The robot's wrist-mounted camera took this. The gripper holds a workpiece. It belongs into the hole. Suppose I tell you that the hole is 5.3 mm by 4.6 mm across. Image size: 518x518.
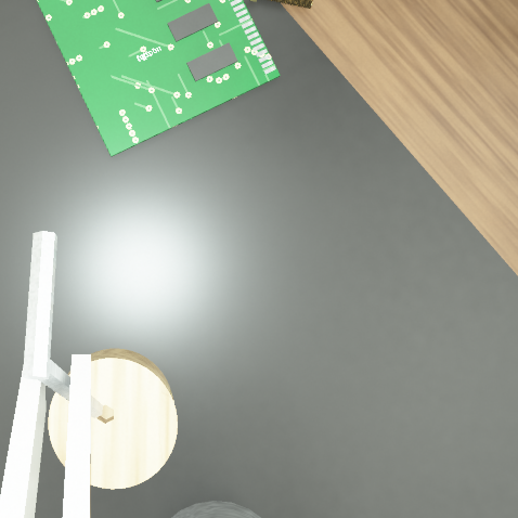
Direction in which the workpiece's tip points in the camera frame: [0.15, 0.34, 0.93]
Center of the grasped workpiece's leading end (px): (95, 409)
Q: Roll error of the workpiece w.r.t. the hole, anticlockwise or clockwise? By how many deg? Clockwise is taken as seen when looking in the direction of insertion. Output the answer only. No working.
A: Anticlockwise, 1°
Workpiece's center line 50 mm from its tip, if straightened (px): (78, 460)
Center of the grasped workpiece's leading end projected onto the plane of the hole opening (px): (97, 402)
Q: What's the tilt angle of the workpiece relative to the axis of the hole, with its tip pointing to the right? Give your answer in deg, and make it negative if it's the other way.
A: 5
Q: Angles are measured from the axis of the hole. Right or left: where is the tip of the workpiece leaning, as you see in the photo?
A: right
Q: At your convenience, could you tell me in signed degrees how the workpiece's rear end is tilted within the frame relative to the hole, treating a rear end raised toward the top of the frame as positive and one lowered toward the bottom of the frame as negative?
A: +17°
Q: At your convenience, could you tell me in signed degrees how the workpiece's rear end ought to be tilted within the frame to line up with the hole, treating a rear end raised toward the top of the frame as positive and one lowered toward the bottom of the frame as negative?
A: -17°
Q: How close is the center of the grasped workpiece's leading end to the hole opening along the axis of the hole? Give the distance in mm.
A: Hard to tell when looking along the axis: about 0 to 14 mm. A look from the side would settle it.
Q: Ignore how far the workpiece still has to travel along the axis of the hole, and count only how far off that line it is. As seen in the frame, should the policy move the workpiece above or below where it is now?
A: Below
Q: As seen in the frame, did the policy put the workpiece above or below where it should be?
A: Above
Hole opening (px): (105, 414)
